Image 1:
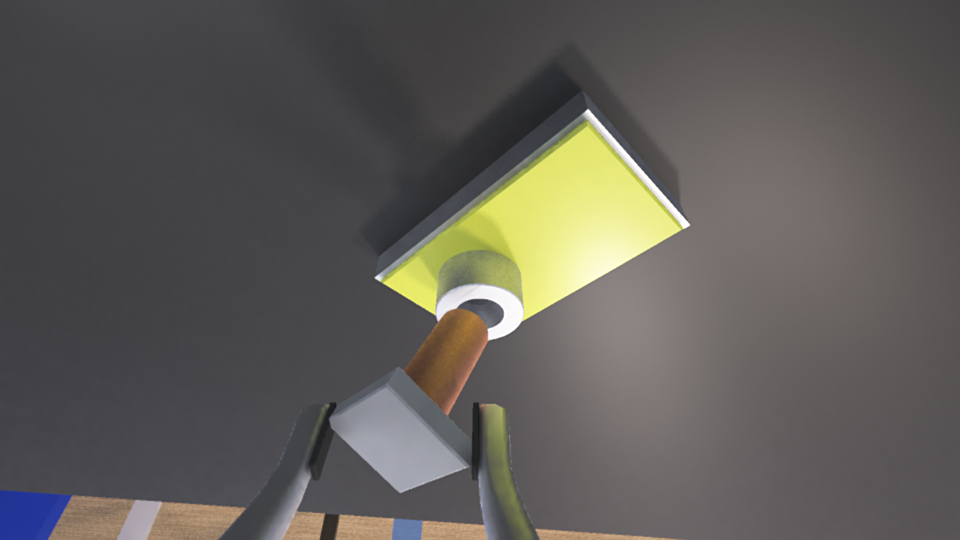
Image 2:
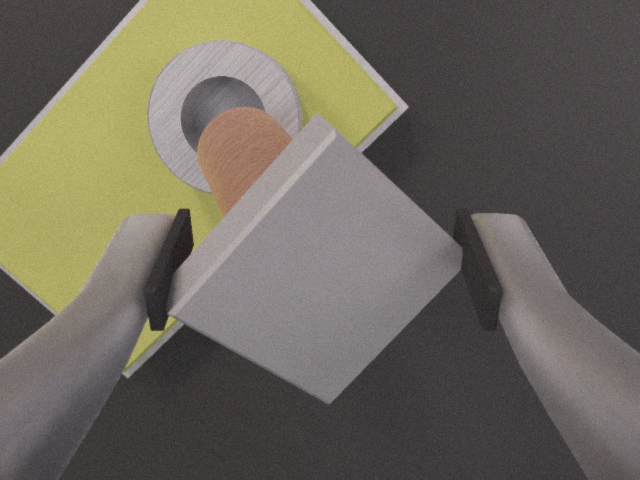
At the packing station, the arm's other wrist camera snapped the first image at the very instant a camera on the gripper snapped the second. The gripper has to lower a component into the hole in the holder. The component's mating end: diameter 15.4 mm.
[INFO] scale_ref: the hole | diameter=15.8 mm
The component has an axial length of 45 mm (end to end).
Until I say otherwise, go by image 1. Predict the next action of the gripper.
Tilt the component's tail end 19.8° right and 14.2° to the far side, pivoting on its tip. Shift the component 4 mm right and 4 mm to the far side. Then slide it straight in.
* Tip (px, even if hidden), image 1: (465, 328)
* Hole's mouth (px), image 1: (479, 314)
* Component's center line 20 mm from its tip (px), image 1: (438, 371)
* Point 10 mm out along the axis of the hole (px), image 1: (479, 340)
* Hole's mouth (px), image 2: (223, 120)
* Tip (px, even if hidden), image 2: (241, 149)
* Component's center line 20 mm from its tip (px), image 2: (272, 196)
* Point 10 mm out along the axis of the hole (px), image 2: (214, 124)
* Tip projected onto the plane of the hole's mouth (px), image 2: (247, 143)
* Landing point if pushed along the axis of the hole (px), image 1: (466, 305)

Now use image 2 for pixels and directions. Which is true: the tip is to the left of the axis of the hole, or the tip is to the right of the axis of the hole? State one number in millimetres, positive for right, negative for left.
4

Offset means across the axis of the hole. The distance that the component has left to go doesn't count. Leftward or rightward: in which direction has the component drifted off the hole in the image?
Rightward
